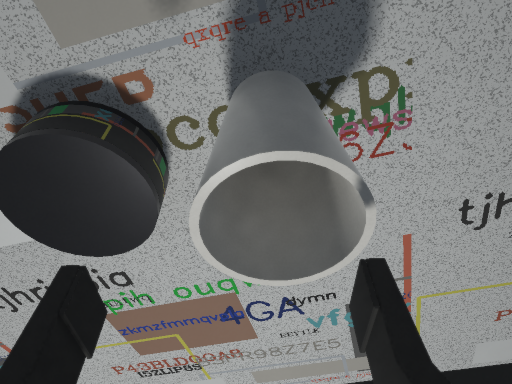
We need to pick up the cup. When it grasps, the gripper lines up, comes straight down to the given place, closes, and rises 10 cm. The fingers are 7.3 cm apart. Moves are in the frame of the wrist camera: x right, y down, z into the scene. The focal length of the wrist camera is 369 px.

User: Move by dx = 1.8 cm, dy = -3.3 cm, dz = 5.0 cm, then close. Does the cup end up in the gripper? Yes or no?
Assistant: Yes
